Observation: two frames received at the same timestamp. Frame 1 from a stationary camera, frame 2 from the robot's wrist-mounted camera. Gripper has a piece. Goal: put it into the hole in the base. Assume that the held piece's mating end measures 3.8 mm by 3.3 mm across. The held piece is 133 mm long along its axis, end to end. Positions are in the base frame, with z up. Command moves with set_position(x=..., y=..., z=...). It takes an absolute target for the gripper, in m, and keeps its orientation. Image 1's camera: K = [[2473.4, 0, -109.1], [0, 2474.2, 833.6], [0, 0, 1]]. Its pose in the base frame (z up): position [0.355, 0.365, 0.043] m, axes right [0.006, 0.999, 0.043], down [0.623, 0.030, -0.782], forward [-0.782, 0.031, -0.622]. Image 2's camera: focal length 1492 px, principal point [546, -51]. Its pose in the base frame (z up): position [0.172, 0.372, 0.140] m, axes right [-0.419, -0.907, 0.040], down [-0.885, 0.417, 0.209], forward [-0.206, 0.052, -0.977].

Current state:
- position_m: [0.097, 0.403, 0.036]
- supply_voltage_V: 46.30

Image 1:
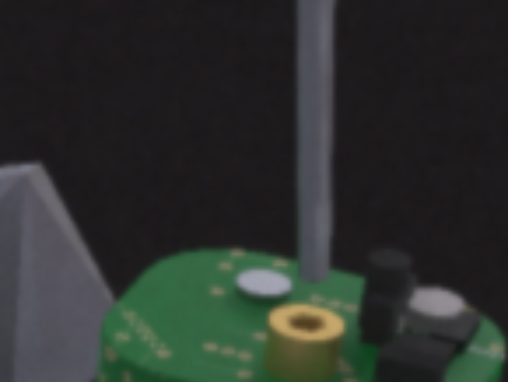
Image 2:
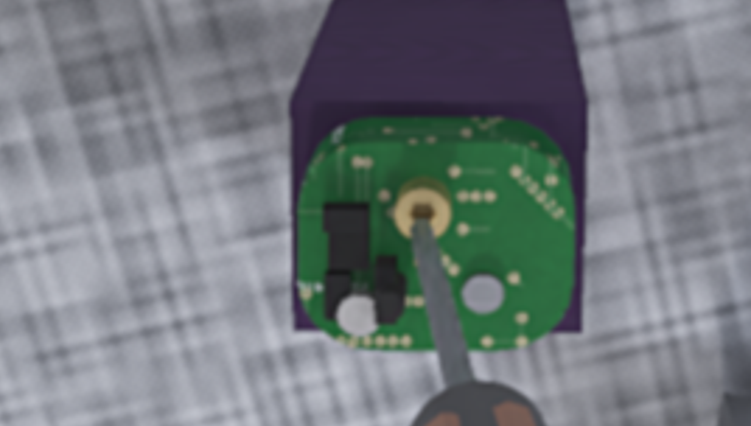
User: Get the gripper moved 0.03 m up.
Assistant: set_position(x=0.097, y=0.403, z=0.066)
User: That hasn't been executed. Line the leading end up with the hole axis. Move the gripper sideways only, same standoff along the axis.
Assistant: set_position(x=0.097, y=0.403, z=0.036)
